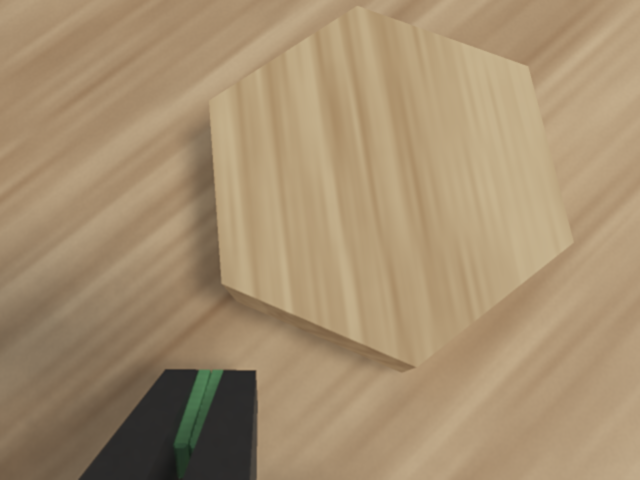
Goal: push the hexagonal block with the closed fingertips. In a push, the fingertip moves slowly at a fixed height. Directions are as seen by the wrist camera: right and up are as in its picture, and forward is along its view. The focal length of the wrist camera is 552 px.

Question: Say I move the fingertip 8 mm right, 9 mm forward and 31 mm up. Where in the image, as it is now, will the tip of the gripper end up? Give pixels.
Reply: (260, 221)

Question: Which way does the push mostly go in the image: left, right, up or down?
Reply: up

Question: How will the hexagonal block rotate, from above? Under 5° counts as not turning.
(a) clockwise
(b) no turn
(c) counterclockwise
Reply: a
